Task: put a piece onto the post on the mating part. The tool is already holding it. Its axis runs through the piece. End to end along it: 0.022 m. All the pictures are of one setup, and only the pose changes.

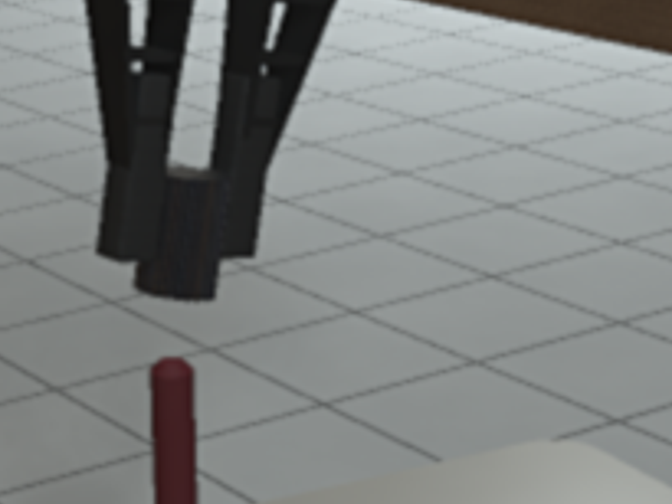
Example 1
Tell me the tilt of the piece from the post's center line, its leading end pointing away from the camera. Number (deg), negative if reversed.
-8

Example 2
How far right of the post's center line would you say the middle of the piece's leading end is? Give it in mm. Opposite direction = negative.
0.8
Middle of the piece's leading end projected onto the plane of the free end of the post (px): (175, 357)

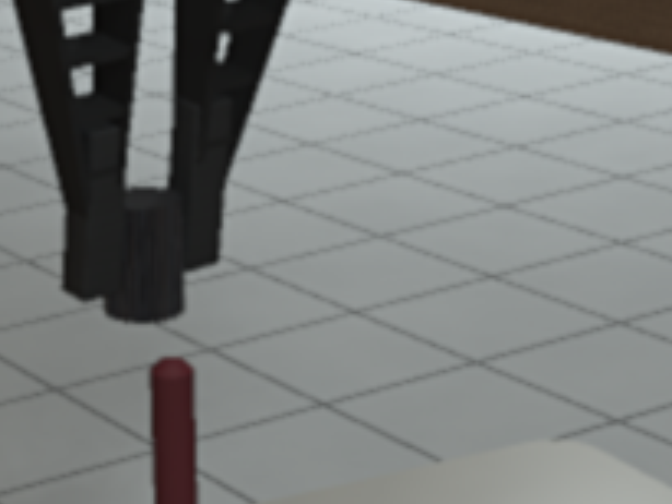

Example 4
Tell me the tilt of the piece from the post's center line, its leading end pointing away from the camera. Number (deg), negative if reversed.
0

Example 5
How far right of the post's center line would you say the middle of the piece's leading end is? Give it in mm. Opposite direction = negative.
-4.5
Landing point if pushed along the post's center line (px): (145, 337)

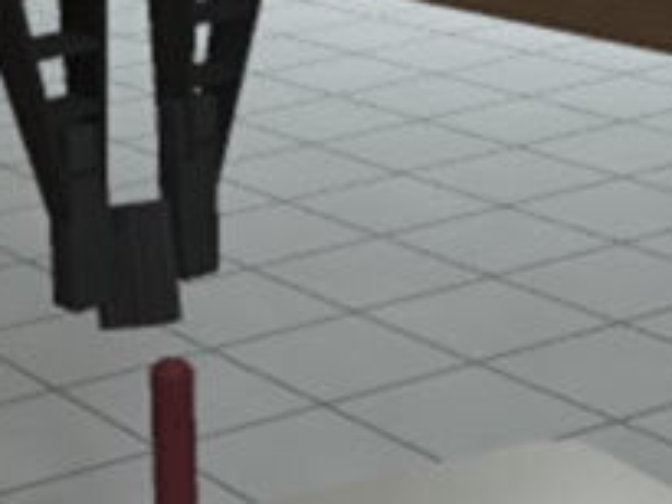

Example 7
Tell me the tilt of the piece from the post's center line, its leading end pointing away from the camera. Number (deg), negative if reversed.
-16

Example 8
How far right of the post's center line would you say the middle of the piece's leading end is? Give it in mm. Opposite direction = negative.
-5.2
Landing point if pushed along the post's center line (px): (142, 368)

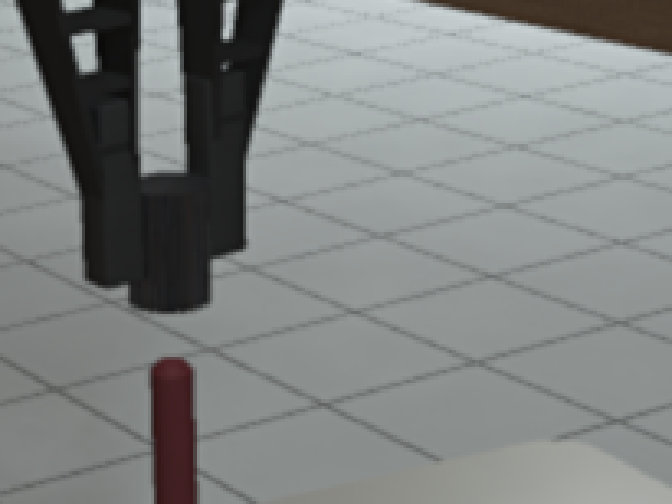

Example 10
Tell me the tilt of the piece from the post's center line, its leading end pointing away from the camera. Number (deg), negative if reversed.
0

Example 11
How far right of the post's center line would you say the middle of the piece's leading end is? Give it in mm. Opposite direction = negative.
0.0
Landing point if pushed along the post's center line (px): (171, 360)

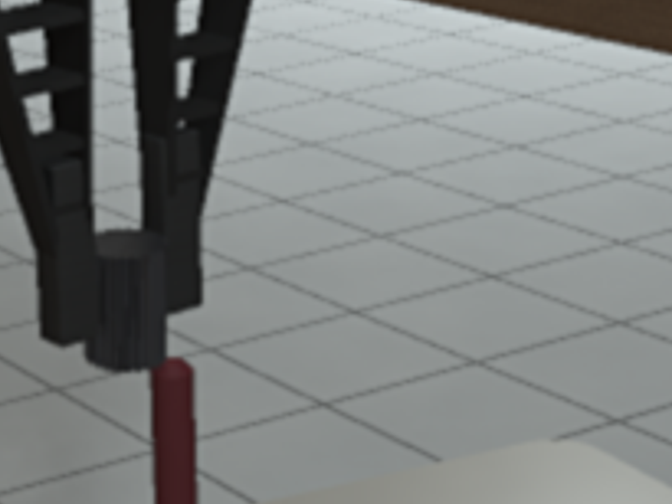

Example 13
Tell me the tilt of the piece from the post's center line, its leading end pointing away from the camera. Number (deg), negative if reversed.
4

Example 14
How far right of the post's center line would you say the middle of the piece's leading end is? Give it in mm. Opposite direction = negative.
-8.0
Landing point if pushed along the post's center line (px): (126, 366)

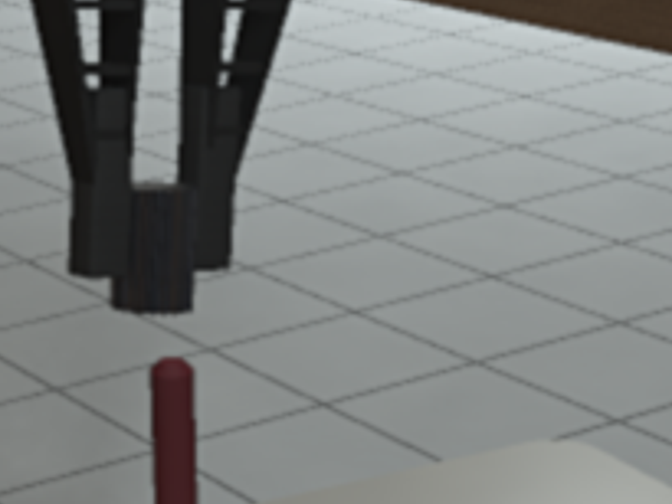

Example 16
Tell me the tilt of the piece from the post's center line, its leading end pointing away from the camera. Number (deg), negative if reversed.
-11

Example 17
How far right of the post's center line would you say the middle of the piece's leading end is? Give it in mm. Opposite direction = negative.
-3.3
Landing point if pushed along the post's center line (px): (153, 365)

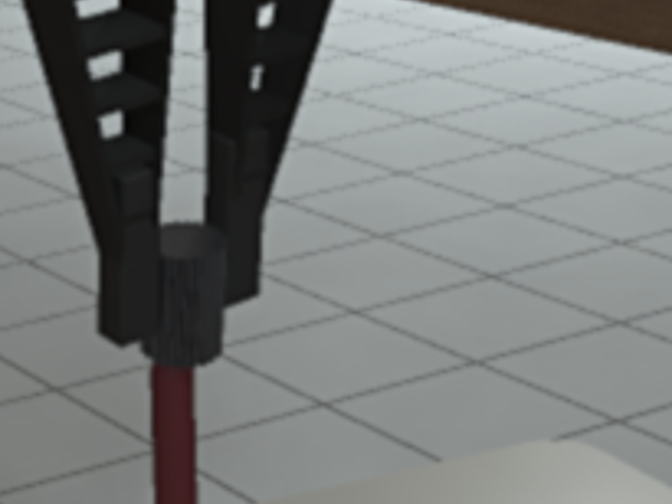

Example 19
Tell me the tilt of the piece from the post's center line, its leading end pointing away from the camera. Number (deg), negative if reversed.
9

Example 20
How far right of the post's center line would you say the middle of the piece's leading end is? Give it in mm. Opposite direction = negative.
1.7
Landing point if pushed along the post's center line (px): (181, 362)

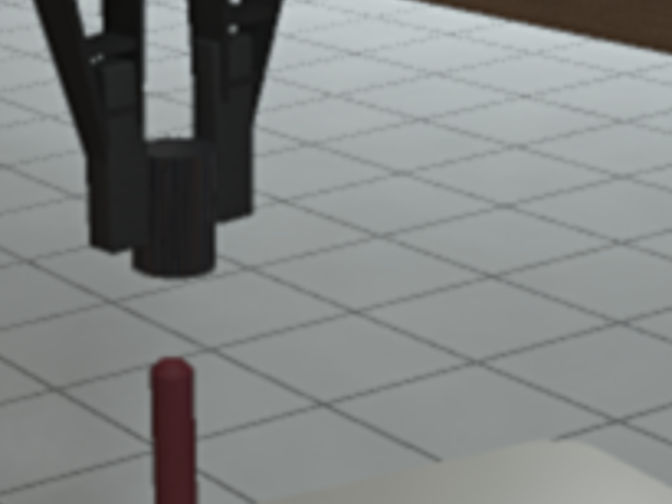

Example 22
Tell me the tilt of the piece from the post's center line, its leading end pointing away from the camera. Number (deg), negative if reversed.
-1

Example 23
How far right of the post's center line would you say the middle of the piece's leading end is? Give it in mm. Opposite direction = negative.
0.7
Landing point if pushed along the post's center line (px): (175, 364)
